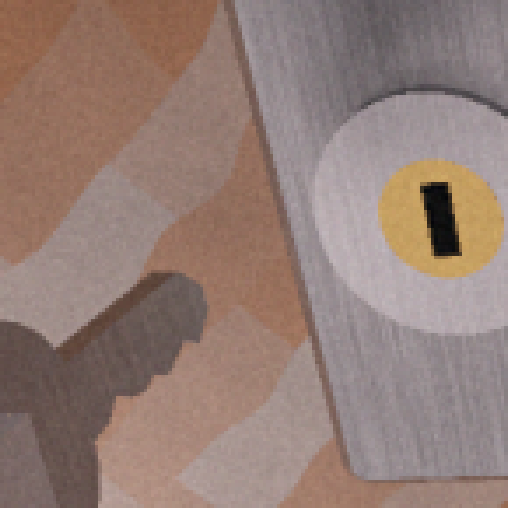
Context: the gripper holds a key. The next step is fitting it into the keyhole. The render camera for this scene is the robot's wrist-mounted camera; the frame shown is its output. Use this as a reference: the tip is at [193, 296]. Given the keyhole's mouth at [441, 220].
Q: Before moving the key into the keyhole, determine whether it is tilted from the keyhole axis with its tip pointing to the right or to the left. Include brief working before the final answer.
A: Tip at [193, 296]
20 mm back along its center line: [77, 396]
If it were straight, that would be at [109, 401]
The difference has a component of 31.7 px to the left
At about 11.55 px/mm, that's 31.7 / 11.55 = 2.7 mm
Its rear end leans asin(2.7 / 20) = 8° that way, so its tip points to the right
Answer: Right
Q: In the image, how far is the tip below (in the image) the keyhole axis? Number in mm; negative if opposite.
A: -1.8
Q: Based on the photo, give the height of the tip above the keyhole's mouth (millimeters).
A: 24.0
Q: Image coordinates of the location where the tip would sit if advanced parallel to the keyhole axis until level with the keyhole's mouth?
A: [270, 200]
